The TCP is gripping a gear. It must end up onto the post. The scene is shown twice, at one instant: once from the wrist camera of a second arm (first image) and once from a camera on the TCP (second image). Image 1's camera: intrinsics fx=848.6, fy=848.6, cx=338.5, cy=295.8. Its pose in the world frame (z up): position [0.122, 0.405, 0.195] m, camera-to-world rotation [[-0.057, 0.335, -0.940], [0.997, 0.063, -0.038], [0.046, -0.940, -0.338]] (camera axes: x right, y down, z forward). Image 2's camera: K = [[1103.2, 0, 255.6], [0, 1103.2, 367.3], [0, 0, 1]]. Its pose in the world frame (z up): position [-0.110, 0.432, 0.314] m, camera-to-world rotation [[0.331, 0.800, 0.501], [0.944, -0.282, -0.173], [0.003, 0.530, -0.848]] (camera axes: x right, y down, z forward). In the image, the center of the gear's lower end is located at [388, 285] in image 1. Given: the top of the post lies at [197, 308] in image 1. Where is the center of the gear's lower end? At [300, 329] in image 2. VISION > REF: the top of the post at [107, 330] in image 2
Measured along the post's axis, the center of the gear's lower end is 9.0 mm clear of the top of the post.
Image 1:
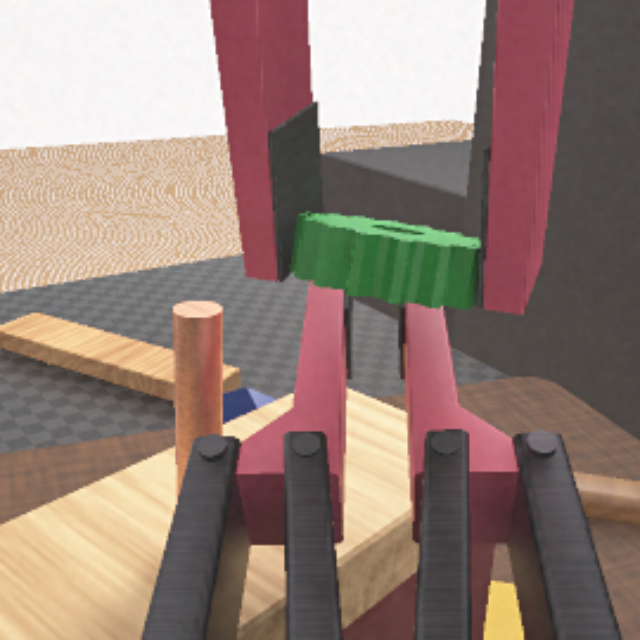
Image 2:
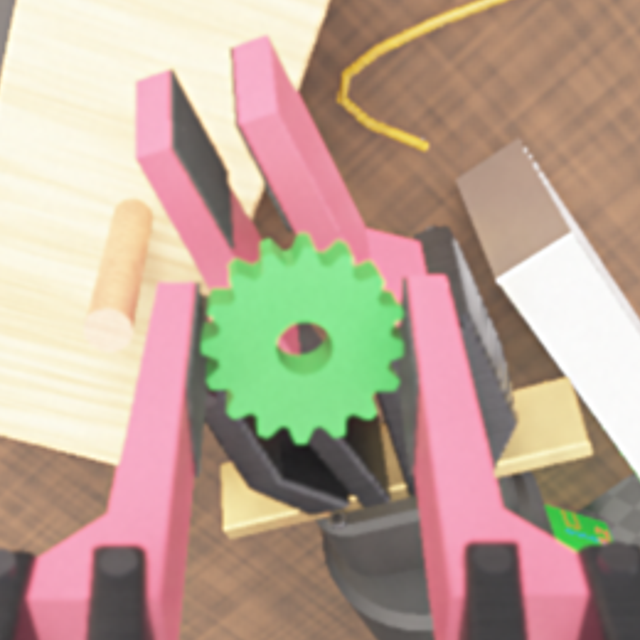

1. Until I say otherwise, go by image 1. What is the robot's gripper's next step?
Swing the gear's rear end 6.6° left and 9.5° closer to the camera, pivoting on its leading end. Move the gear 33.9 mm left and 10.0 mm farther from the camera. Then slide it straight on.
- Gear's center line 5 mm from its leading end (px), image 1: [393, 257]
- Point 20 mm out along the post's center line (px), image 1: [196, 203]
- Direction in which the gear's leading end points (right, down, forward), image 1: [-0.15, 0.97, 0.17]
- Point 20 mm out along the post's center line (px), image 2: [94, 390]
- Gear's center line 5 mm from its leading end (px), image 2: [302, 338]
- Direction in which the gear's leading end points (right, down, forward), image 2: [-0.04, -0.35, 0.94]
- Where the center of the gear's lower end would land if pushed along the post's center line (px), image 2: [298, 304]
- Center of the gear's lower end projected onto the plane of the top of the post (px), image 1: [385, 334]
